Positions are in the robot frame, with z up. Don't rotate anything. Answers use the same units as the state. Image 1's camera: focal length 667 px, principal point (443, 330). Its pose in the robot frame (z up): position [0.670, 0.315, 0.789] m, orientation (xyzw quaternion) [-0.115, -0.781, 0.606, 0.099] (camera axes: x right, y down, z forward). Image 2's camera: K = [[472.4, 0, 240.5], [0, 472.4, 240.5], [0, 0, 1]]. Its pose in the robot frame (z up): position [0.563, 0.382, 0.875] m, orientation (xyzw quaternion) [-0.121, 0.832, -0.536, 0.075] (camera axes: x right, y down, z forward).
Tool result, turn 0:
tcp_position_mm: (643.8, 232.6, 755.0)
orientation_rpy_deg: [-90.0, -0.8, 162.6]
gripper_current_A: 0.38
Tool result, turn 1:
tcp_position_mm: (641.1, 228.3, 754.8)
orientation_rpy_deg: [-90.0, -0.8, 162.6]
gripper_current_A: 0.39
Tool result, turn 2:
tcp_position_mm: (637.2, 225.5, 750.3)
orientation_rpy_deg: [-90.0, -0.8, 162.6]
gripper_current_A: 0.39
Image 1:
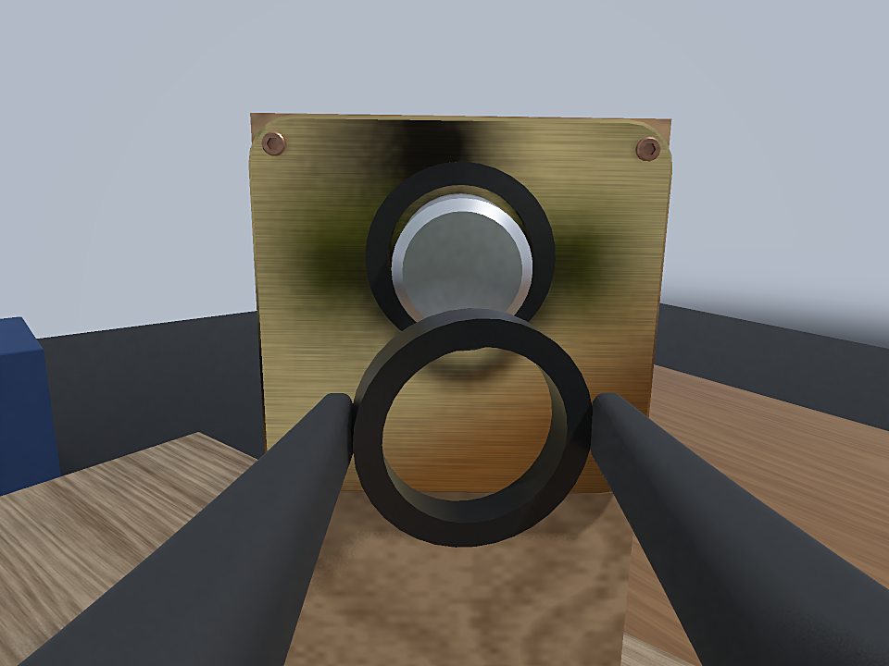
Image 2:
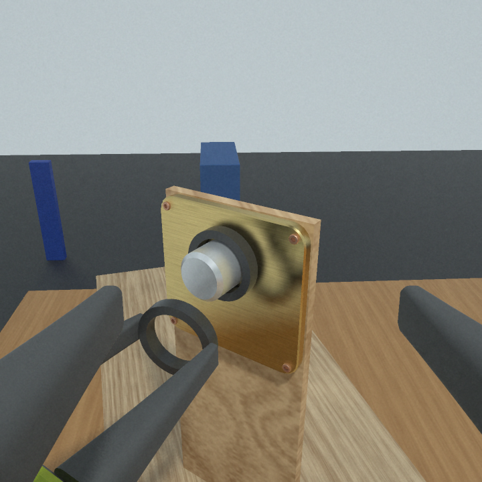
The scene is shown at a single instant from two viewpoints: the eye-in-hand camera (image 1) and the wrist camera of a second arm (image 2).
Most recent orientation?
[-90.0, -0.8, 162.6]
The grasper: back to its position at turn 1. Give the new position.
(641.1, 228.3, 754.8)
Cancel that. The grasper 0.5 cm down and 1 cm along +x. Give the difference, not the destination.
(10.0, 0.0, -5.0)
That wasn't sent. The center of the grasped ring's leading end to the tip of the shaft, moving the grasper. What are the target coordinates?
(633.7, 211.6, 771.5)
